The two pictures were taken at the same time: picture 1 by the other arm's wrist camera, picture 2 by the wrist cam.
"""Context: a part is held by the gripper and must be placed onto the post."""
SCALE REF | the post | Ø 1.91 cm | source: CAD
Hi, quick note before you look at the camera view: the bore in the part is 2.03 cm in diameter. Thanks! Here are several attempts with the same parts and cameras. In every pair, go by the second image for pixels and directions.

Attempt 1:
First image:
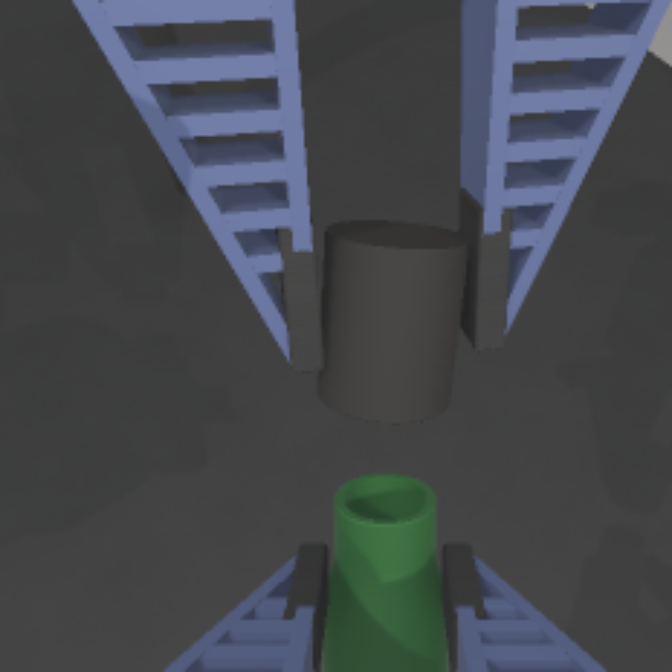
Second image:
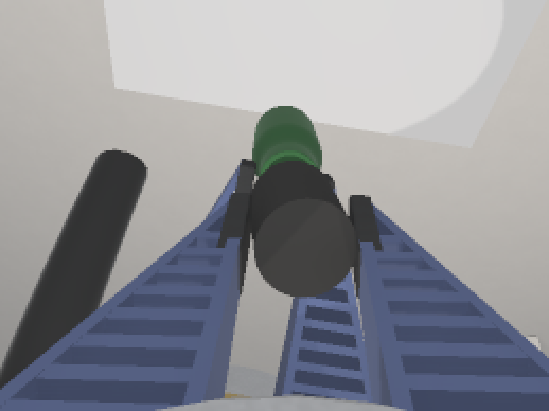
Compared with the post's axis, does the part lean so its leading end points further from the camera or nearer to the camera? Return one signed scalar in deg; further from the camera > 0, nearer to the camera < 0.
-1.5

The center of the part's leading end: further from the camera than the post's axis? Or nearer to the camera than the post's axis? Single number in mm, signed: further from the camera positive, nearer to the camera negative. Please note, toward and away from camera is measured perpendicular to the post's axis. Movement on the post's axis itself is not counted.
0

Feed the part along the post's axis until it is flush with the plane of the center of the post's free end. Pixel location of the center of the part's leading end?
[289, 178]

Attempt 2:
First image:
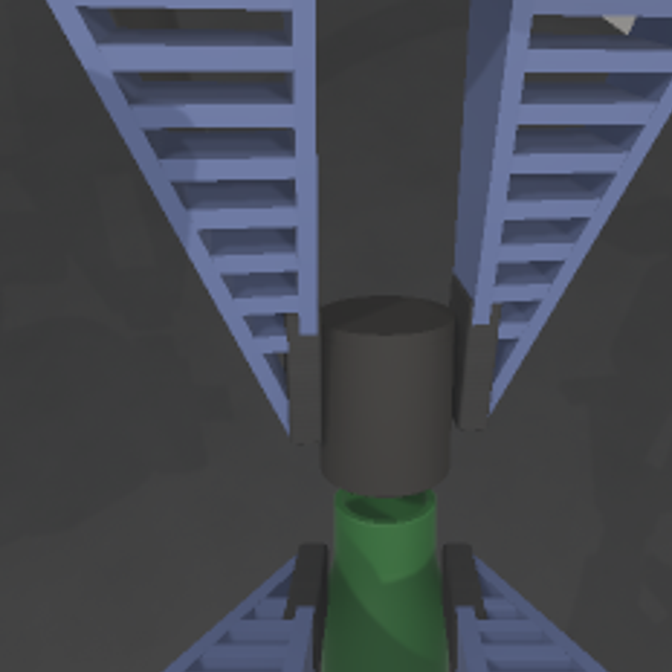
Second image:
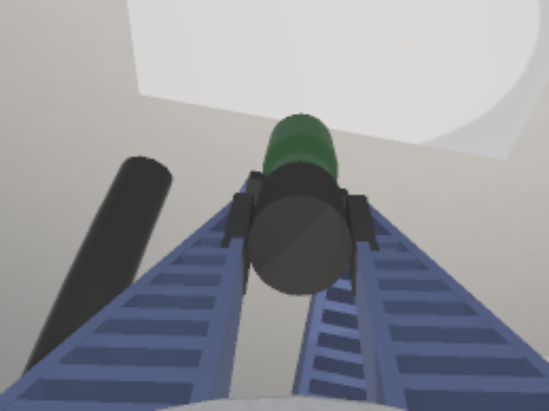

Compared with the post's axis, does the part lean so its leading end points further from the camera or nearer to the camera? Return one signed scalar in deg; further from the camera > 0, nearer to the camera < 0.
0.0

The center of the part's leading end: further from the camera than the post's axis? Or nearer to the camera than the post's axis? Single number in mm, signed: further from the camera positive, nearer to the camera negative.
0

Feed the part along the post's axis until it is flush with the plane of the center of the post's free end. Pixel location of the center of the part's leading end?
[300, 194]

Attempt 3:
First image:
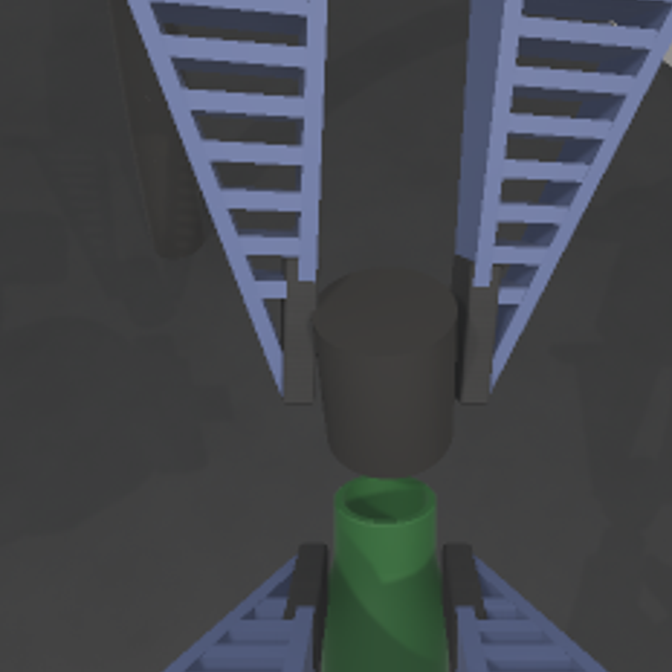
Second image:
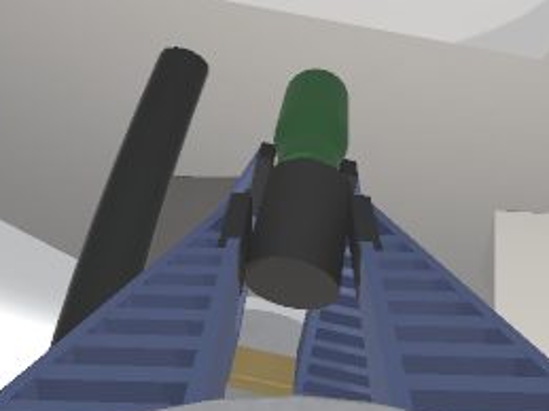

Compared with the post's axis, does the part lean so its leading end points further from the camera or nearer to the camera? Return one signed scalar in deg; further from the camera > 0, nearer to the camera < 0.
-21.0

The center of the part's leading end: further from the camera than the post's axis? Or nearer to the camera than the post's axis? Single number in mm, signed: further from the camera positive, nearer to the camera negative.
-5

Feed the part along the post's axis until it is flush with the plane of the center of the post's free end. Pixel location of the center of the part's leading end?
[312, 165]
